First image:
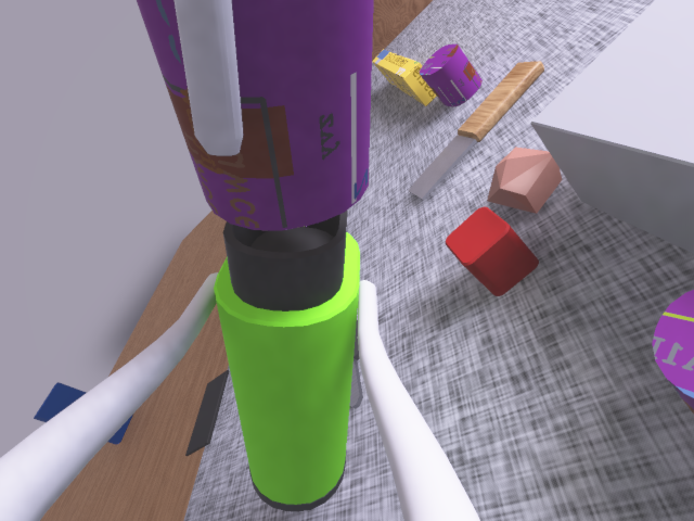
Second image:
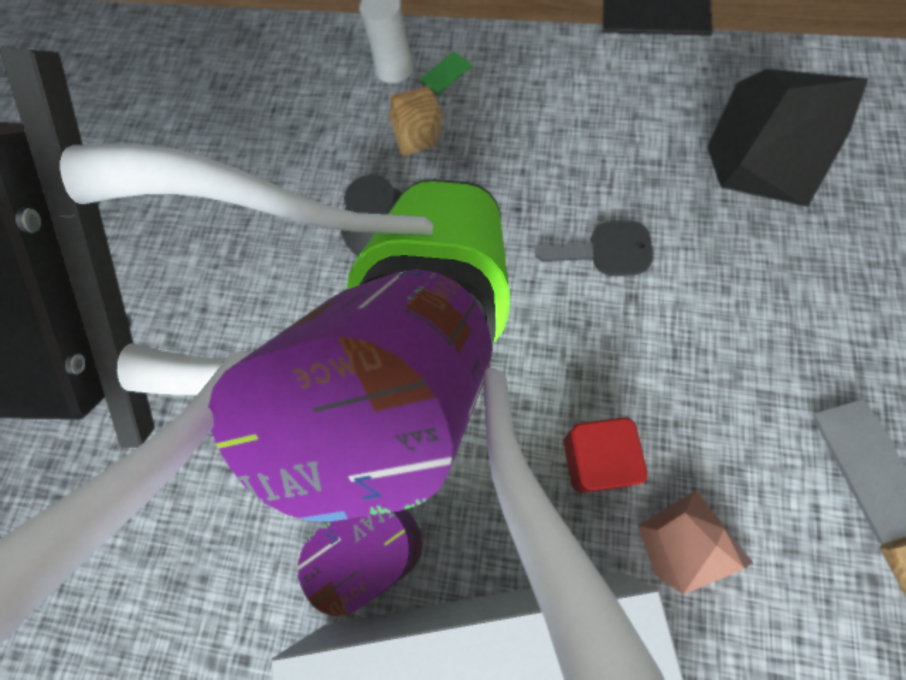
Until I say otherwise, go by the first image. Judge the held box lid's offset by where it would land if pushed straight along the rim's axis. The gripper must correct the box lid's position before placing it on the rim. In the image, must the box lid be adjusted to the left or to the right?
To the right
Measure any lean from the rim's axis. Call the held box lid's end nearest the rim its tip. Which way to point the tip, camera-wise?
Toward the camera.
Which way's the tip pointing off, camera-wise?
Away from the camera.
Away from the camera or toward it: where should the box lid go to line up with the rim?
Away from it
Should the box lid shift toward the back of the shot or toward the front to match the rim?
Toward the back
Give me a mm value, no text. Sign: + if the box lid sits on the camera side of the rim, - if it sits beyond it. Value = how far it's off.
2.9
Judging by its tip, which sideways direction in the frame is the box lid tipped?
Right
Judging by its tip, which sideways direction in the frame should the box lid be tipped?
Left
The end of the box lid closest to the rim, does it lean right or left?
It leans right.
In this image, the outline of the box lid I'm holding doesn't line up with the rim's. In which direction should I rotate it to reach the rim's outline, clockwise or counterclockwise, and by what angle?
Clockwise, 26°.
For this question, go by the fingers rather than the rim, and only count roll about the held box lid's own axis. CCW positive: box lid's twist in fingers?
+26°
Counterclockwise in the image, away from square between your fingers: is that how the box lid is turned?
Yes
